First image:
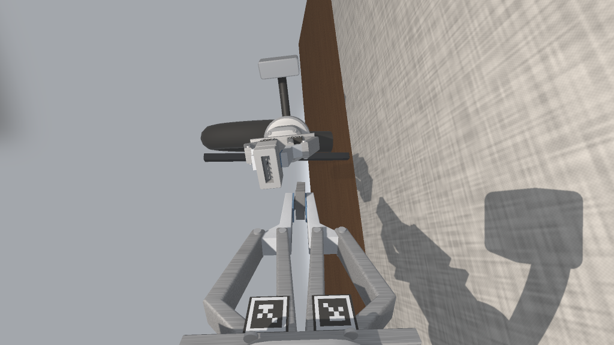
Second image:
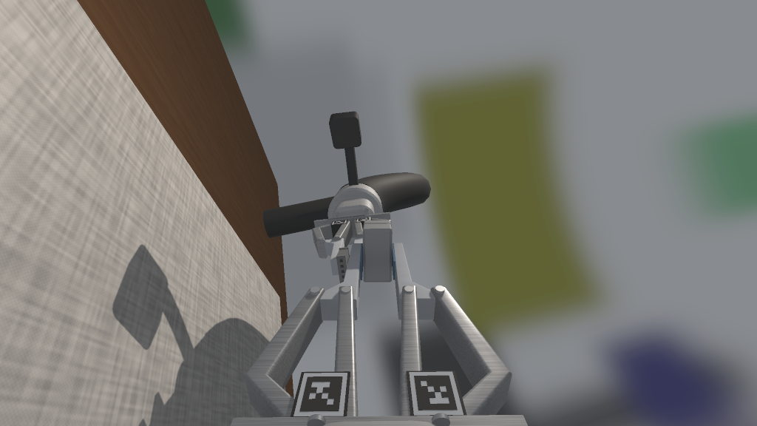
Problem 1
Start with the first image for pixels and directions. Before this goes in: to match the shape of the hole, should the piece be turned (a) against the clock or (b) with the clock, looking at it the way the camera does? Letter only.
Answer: a

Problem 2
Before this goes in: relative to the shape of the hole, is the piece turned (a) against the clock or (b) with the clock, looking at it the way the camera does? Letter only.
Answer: b

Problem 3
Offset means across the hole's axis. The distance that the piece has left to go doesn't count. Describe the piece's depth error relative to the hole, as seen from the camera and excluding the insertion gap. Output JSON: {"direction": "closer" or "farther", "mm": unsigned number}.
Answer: {"direction": "farther", "mm": 15}

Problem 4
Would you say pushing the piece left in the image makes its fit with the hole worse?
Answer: No

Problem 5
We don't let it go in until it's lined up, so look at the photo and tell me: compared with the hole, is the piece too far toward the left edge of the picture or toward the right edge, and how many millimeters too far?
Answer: Toward the right edge, 31 mm
